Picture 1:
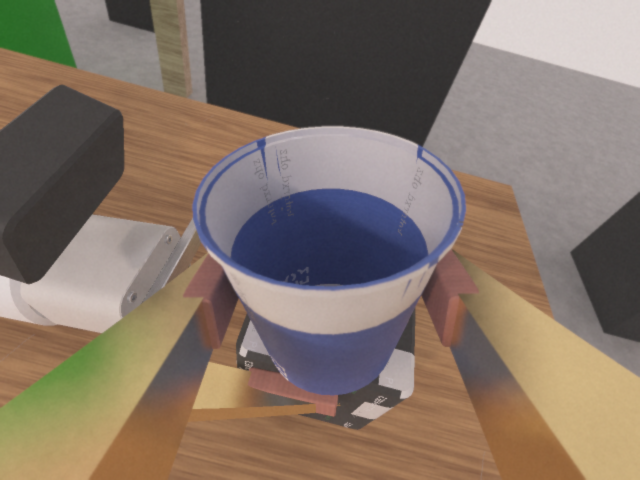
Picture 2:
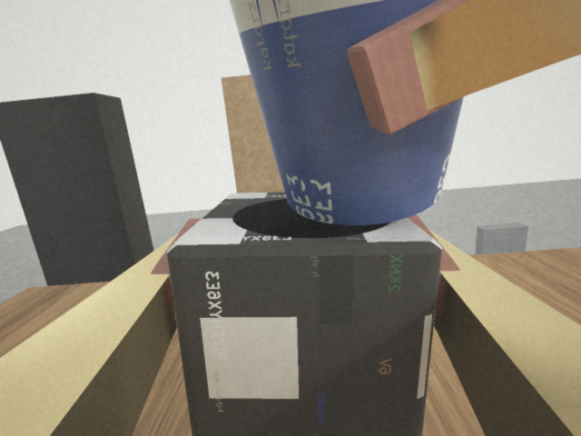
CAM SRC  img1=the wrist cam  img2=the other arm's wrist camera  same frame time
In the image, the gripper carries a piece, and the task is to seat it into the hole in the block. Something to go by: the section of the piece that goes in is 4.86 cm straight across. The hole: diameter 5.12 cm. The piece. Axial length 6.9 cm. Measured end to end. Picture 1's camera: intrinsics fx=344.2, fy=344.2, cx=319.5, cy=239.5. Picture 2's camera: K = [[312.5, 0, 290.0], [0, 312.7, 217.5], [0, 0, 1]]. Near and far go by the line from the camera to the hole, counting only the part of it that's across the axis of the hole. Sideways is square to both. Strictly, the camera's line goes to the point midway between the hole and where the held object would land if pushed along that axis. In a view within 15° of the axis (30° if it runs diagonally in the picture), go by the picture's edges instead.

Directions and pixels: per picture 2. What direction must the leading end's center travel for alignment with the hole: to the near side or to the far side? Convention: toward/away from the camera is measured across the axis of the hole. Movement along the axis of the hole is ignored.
near side

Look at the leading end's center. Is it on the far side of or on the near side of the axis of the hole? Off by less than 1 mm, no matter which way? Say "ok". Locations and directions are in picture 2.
far side

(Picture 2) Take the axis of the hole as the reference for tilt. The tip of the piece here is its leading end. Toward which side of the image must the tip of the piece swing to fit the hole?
Left

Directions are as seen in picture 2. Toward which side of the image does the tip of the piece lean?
Right

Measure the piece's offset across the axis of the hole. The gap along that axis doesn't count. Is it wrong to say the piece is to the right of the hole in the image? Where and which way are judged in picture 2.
No

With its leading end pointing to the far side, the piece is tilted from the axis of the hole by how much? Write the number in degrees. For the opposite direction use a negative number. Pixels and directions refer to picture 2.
14

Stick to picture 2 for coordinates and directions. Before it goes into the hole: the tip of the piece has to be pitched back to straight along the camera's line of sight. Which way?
Toward the lens
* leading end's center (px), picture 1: (330, 332)
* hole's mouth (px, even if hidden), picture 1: (326, 303)
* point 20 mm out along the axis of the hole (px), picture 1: (336, 279)
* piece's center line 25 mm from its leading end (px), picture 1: (329, 292)
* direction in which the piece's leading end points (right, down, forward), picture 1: [0.03, 0.72, 0.69]
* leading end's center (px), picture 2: (359, 187)
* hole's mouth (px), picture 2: (311, 212)
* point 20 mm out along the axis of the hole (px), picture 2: (310, 150)
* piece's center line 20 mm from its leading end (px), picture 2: (357, 126)
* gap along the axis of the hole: 7 mm
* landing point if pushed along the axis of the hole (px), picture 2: (359, 209)
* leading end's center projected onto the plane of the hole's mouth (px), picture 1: (326, 339)

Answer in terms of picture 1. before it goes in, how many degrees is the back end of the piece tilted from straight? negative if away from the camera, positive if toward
-4°

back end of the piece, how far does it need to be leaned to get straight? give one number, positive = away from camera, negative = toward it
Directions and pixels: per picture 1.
-4°

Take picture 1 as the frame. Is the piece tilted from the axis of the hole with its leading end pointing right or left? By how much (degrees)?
14° right
